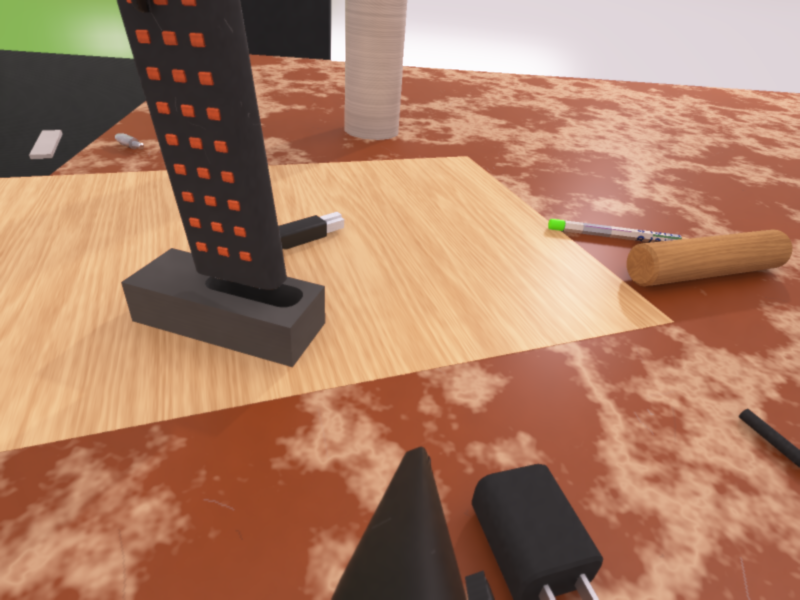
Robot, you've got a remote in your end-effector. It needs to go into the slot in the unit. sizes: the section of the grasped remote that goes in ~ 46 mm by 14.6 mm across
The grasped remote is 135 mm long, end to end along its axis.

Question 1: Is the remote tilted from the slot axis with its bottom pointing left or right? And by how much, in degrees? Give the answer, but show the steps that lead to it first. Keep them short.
Bottom at (241, 275)
50 mm back along its center line: (217, 173)
If it were straight, that would be at (228, 173)
The difference has a component of 11.2 px left
At about 2.56 px/mm, that's 11.2 / 2.56 = 4.4 mm
Its tail end leans asin(4.4 / 50) = 5° that way, so its bottom points right
Answer: Right, 5°
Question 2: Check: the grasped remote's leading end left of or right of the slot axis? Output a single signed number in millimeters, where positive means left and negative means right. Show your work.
Bottom at (241, 275), slot at (254, 288)
Gap along the axis ≈ 9.6 mm
Pushed straight in, it lands at (243, 291)
Its miss has a component of 10.8 px left
Scale that way ≈ 2.16 px/mm
Offset = 10.8 / 2.16 = 5.0 mm
Answer: 5.0
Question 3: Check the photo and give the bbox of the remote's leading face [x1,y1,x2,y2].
[199, 261, 284, 289]
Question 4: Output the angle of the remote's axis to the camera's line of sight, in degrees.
58°
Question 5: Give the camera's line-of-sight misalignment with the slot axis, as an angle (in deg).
56°
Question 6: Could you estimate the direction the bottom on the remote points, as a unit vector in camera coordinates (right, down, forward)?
[0.01, 0.81, 0.59]
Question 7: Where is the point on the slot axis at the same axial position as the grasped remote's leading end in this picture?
(252, 271)
